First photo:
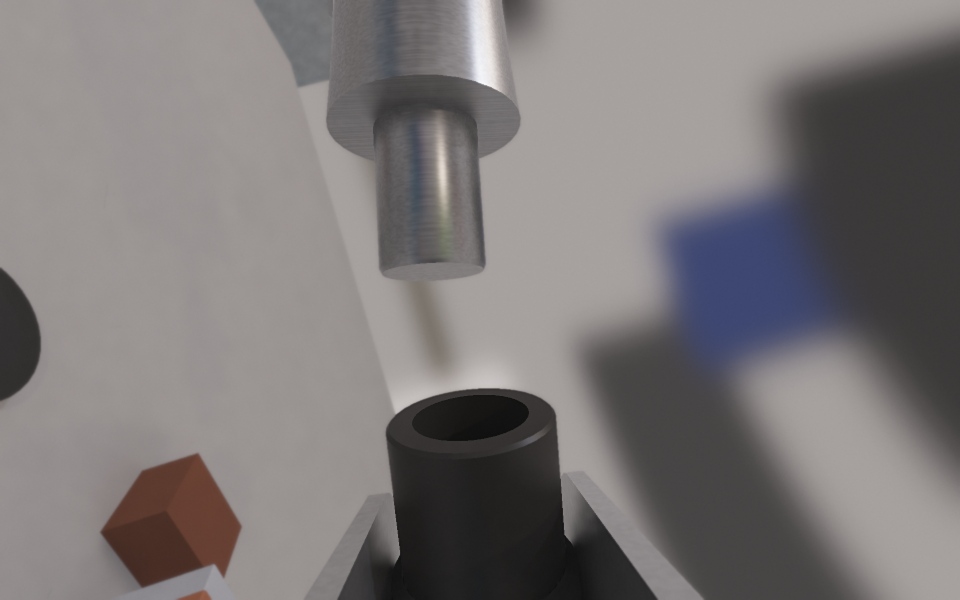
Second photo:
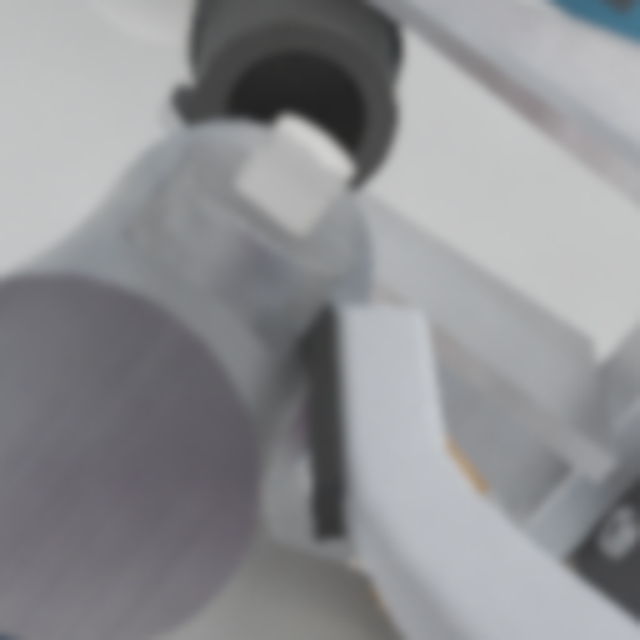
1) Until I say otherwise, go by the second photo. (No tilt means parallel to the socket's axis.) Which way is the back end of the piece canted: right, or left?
It's canted left.
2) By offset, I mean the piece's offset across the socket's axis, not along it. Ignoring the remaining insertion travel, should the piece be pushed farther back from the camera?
No.
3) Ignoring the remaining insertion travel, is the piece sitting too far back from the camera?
Yes.
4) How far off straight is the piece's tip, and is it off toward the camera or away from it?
10°, away from the camera
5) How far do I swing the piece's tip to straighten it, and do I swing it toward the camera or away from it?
10°, toward the camera
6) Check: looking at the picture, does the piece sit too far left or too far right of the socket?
Too far left
